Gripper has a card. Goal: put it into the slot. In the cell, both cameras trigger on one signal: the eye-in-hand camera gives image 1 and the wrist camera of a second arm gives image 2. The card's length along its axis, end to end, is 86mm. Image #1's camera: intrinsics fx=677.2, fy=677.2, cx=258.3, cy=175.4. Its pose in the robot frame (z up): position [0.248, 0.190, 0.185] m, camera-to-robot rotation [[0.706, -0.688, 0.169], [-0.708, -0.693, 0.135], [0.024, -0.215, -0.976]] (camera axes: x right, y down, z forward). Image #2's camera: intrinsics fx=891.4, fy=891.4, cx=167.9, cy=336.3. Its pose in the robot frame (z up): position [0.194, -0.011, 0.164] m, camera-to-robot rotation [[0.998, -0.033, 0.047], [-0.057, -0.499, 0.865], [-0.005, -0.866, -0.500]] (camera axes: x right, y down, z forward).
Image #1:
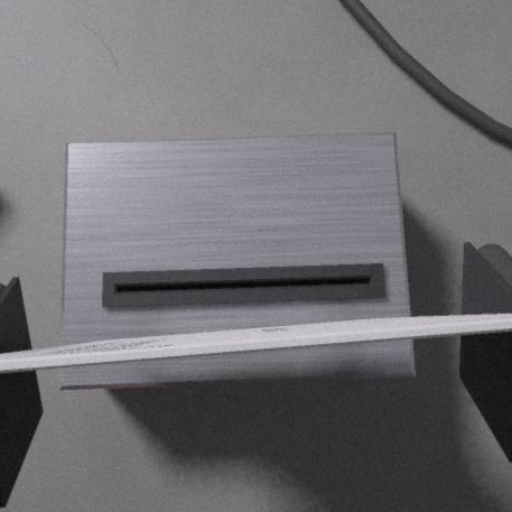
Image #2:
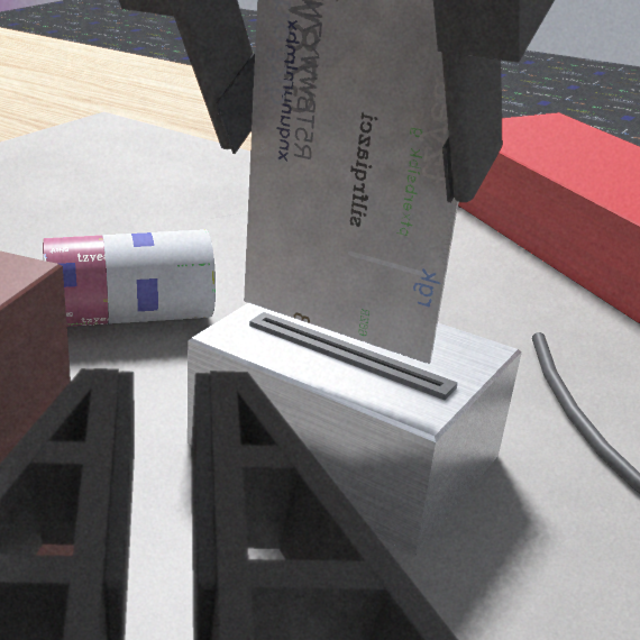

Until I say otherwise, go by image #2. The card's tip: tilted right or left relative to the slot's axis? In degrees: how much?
0°
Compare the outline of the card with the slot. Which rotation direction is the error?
Counterclockwise
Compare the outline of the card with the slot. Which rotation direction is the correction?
Clockwise
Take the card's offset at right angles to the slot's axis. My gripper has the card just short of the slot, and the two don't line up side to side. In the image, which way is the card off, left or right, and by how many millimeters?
Left, 5 mm
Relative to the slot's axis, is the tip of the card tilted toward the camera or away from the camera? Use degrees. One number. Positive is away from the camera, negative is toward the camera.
0
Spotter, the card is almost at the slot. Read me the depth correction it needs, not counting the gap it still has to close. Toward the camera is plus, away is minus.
-8 mm
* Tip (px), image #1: (245, 331)
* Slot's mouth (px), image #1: (244, 284)
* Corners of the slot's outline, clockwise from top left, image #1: (121, 286), (365, 277), (365, 283), (121, 292)
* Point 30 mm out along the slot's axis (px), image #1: (245, 274)
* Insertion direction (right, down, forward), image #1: [-0.02, 0.22, 0.98]
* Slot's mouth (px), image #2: (347, 349)
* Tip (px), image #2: (331, 330)
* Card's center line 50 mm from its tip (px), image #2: (351, 144)
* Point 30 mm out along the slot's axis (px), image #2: (358, 249)
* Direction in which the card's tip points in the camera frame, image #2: [0.00, 0.86, 0.51]
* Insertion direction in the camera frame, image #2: [0.00, 0.87, 0.50]
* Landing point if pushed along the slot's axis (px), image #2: (328, 363)
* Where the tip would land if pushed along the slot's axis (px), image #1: (244, 330)
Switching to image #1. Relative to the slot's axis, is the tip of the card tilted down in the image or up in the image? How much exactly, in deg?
0°
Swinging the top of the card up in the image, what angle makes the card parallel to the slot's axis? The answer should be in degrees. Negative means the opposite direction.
0
